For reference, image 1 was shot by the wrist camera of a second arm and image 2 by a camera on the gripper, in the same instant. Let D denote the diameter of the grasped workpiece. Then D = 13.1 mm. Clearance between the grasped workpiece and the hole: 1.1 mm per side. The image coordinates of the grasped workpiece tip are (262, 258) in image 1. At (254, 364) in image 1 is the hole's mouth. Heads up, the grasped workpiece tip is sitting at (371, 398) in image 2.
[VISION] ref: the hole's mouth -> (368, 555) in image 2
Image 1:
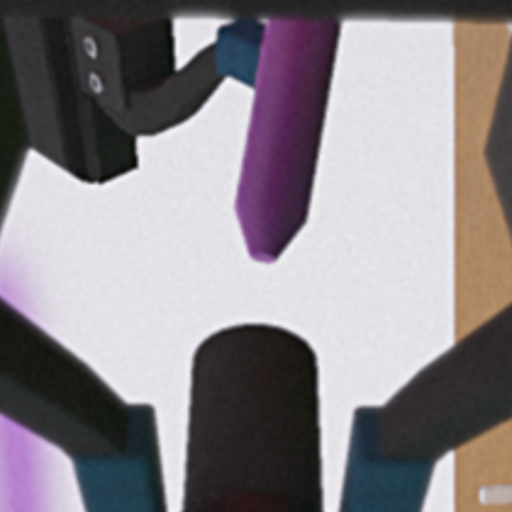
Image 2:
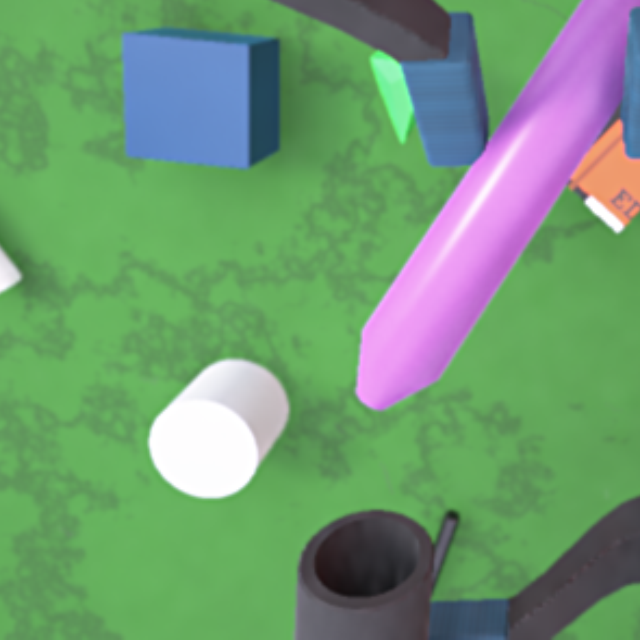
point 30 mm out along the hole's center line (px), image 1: (256, 231)
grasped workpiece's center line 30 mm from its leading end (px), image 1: (292, 90)
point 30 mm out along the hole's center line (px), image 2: (380, 367)
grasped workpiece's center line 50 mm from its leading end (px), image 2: (562, 109)
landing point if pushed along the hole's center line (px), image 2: (362, 548)
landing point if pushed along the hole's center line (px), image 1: (261, 369)
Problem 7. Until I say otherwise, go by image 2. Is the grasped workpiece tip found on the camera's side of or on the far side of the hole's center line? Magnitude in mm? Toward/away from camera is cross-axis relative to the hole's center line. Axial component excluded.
far side, 1 mm
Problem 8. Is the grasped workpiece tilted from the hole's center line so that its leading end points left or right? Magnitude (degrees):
left, 29.6°
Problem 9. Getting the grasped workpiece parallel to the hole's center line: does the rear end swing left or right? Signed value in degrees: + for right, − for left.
-29.6
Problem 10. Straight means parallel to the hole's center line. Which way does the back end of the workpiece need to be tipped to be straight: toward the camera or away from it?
The back end needs to be tipped toward the camera.
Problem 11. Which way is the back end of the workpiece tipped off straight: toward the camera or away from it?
The back end is tipped away from the camera.
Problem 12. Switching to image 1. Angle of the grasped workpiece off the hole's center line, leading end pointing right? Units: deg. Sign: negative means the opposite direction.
-9.4
